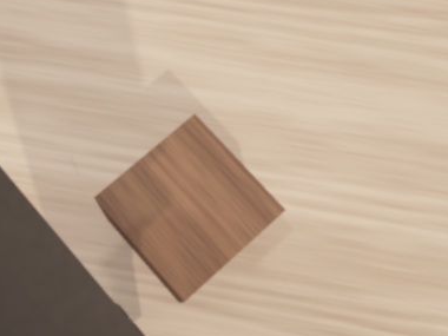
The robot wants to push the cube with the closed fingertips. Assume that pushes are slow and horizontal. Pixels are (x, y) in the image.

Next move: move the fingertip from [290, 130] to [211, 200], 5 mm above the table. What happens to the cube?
It slides along with almost no turn.
